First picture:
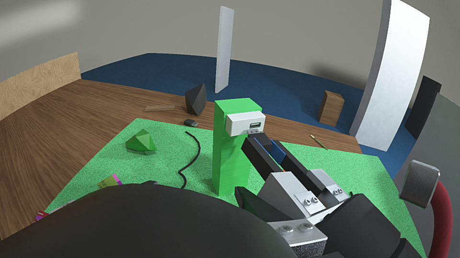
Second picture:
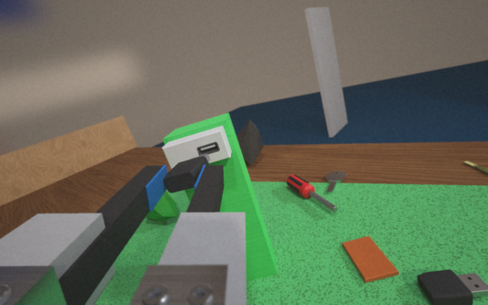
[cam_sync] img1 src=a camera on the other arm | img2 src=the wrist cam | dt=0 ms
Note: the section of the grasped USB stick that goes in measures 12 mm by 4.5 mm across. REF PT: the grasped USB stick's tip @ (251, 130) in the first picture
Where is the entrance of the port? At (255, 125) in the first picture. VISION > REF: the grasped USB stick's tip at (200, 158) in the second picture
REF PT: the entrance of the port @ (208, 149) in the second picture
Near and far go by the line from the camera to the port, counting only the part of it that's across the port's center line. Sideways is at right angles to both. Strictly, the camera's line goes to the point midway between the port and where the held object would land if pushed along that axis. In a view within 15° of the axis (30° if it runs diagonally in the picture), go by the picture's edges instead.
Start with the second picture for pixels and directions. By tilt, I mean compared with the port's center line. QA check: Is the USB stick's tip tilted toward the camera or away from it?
The tip is tilted 6° toward the camera.
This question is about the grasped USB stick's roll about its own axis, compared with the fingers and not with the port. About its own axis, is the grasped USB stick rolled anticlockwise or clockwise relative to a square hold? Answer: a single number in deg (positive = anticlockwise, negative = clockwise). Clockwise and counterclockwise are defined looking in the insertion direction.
19
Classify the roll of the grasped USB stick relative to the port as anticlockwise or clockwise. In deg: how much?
2° anticlockwise
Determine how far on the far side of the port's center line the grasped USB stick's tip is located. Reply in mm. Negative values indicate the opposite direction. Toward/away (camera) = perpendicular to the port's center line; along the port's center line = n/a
6.6
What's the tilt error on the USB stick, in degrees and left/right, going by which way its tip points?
7° right
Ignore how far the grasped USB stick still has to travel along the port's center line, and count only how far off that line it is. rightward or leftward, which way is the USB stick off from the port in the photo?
leftward
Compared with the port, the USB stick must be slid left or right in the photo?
Right
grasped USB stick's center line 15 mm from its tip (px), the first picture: (257, 138)
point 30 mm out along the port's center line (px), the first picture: (270, 140)
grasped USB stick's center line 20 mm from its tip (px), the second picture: (188, 172)
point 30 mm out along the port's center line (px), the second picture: (199, 167)
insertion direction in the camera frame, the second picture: [0.00, -0.32, 0.95]
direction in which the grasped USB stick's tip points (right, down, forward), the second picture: [0.15, -0.35, 0.93]
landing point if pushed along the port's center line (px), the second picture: (201, 156)
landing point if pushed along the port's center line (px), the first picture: (250, 128)
